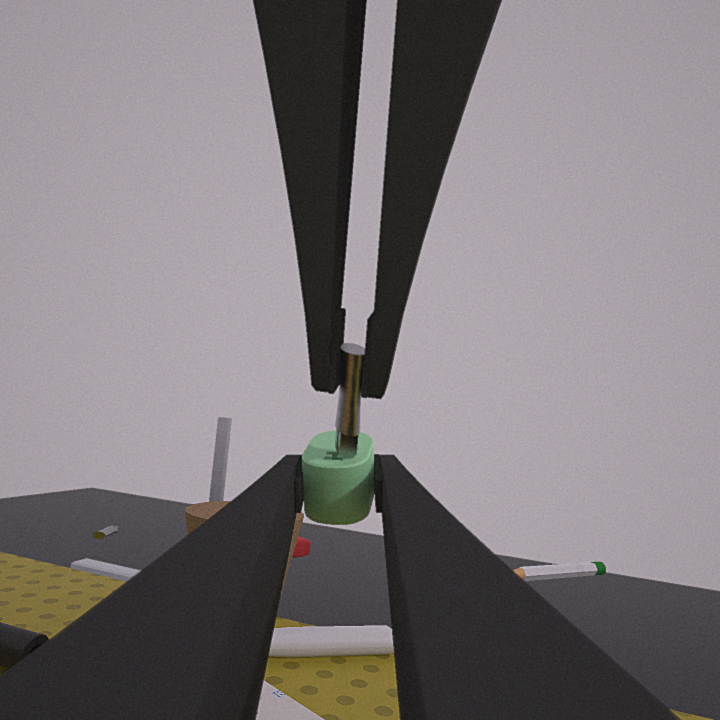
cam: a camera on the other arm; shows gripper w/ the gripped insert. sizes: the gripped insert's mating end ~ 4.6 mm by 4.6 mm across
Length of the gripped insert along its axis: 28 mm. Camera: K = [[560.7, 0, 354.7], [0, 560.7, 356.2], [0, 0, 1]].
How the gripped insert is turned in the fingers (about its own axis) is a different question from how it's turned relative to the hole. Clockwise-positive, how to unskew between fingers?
+25°

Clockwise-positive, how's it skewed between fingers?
-25°

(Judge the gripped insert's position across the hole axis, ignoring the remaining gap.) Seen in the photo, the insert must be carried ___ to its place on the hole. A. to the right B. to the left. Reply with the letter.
B

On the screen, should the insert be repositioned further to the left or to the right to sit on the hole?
It should be repositioned further to the left.

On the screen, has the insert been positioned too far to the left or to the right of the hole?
It has been positioned too far to the right.

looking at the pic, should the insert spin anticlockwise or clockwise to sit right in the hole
clockwise

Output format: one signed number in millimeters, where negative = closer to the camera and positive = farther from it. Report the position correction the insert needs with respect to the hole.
1.0

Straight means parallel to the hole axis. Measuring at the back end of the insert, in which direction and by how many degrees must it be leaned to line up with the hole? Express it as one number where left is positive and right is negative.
+5°

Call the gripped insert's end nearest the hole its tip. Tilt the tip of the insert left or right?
Right
